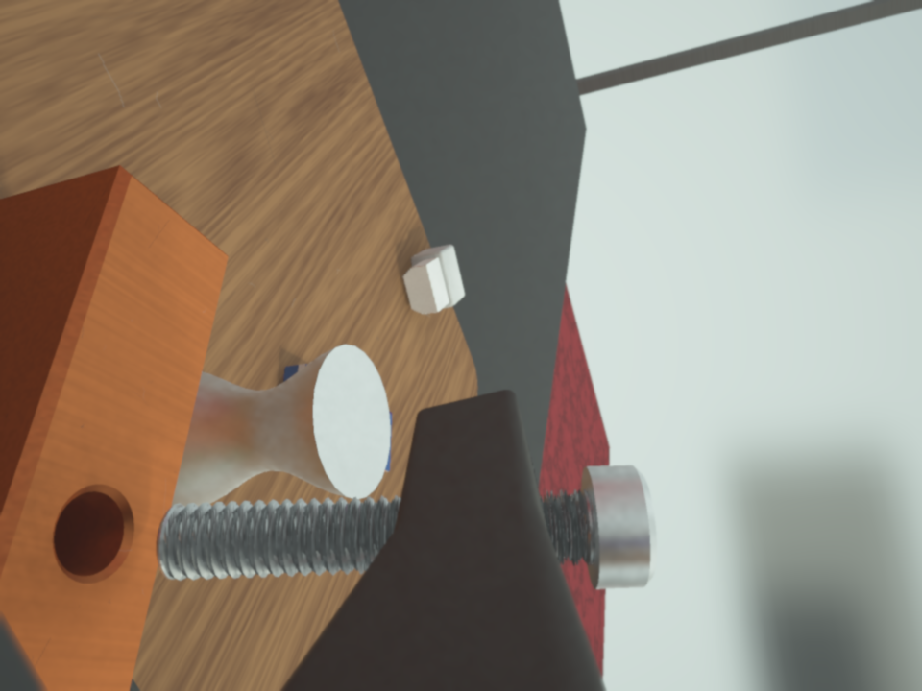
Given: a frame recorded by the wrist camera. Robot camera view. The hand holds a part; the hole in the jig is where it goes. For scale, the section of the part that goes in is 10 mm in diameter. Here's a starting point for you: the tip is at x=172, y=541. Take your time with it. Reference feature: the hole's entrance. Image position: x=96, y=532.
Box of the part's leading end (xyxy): [154, 504, 188, 579]
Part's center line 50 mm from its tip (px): x=548, y=528
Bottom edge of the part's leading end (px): x=169, y=579
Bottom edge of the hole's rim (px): x=92, y=575
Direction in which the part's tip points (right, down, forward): [-1.00, 0.04, 0.03]
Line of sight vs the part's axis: 65°
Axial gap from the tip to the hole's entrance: 6.9 mm
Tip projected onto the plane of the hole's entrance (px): x=132, y=543
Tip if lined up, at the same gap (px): x=137, y=530

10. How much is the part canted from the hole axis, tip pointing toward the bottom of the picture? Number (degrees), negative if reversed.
-1

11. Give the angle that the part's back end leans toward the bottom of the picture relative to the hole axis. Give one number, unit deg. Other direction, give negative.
1

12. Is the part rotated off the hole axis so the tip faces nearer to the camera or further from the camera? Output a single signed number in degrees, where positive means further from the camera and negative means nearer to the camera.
-18

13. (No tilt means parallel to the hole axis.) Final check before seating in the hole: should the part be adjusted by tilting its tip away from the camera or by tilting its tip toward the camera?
It should be adjusted by tilting its tip 18° away from the camera.

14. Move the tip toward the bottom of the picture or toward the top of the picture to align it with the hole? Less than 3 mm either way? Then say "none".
none

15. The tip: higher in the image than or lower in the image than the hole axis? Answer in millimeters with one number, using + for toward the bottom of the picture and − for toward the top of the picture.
1.6

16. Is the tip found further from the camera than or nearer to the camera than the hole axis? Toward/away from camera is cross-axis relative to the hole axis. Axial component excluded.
Further

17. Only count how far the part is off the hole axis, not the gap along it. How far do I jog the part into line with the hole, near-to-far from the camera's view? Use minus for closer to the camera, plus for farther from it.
-6.0 mm
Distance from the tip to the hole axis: 6.2 mm
